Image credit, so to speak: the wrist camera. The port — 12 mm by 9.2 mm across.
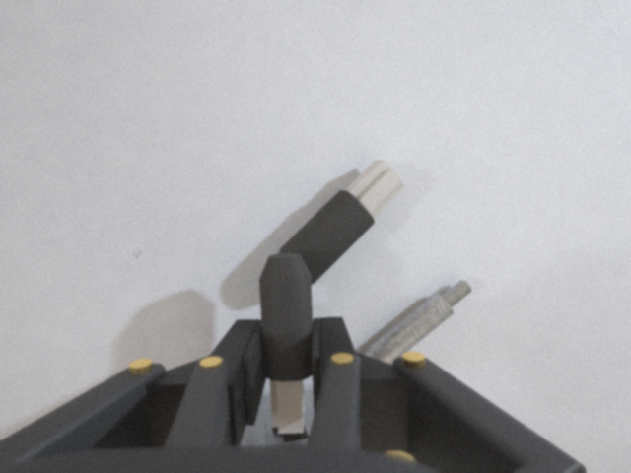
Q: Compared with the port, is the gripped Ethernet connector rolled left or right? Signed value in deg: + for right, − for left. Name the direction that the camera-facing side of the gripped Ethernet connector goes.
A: -15
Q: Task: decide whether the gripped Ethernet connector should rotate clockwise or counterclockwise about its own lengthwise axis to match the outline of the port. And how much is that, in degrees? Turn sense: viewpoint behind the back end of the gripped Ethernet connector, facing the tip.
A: Counterclockwise, 15°
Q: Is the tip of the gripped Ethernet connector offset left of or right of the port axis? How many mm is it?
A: 0 mm
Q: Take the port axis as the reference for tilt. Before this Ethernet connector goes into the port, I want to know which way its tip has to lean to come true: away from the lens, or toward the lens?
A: Away from the lens
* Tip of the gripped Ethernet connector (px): (292, 422)
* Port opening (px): (292, 428)
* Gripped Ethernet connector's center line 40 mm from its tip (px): (285, 284)
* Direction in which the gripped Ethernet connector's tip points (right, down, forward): [0.04, 0.99, 0.10]
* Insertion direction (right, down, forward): [0.03, 0.99, 0.16]
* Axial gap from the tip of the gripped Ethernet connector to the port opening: 2 mm
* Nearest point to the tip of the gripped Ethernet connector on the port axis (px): (292, 422)
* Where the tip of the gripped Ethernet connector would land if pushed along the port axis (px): (292, 428)
